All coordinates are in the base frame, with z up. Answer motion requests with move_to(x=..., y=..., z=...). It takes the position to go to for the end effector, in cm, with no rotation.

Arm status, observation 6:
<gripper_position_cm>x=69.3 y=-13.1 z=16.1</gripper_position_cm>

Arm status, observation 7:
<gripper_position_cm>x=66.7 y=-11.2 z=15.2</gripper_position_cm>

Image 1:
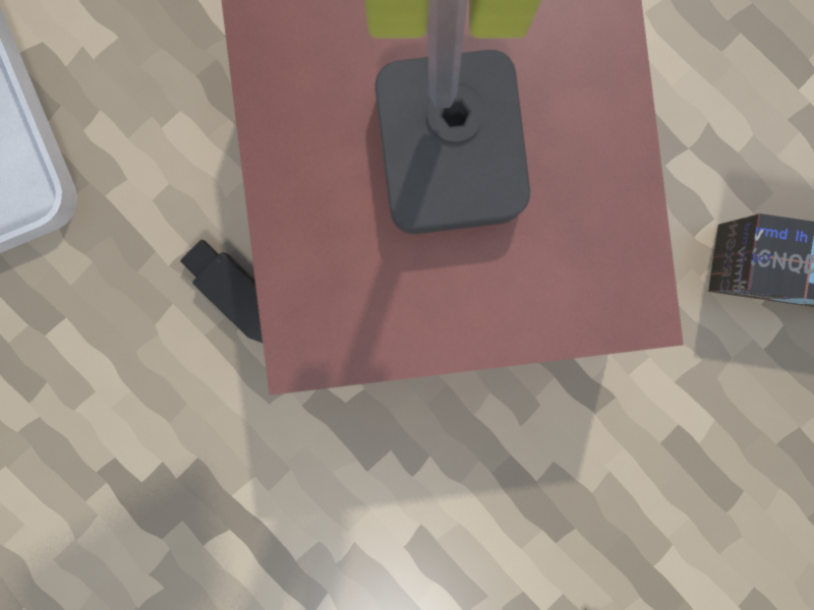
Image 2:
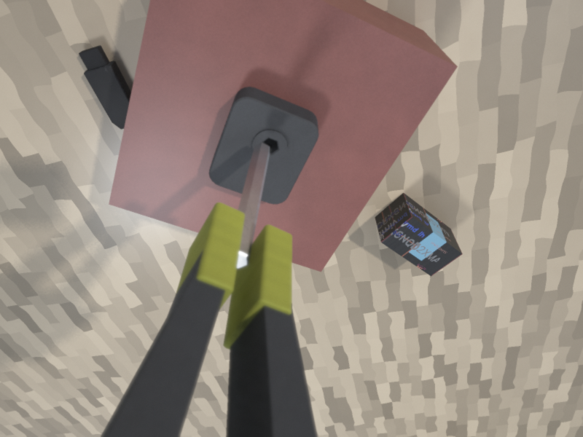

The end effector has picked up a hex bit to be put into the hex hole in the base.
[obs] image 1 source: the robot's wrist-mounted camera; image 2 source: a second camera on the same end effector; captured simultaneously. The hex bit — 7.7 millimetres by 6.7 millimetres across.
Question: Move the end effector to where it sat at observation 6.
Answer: move_to(x=69.3, y=-13.1, z=16.1)
